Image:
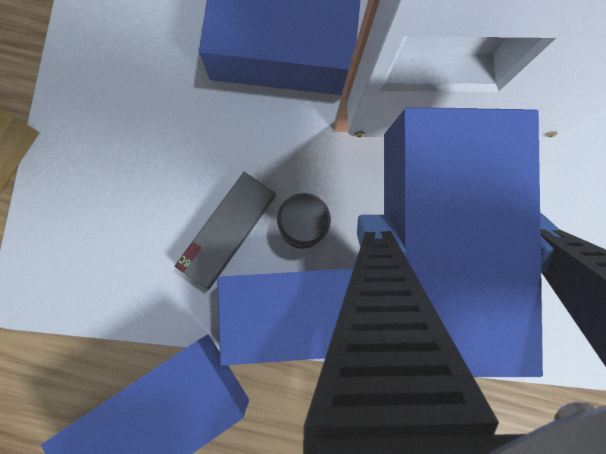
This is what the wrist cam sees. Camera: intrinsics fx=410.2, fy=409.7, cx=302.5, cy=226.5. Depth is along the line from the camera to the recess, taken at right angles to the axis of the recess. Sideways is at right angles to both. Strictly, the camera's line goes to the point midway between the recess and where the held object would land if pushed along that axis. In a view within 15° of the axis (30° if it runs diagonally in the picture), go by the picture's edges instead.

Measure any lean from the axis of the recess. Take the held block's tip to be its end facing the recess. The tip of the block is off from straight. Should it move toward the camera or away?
away

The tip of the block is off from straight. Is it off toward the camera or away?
toward

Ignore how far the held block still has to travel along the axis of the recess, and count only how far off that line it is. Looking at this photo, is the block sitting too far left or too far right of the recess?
It's sitting too far left.

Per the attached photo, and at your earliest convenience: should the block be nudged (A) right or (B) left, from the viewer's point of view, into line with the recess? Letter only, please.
A

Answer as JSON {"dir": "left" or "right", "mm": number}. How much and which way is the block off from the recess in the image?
{"dir": "left", "mm": 2}

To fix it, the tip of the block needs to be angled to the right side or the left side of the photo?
It needs to be angled to the left side.

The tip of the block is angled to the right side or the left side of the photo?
It is angled to the right side.

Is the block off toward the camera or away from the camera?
away from the camera

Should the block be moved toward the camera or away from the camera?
toward the camera
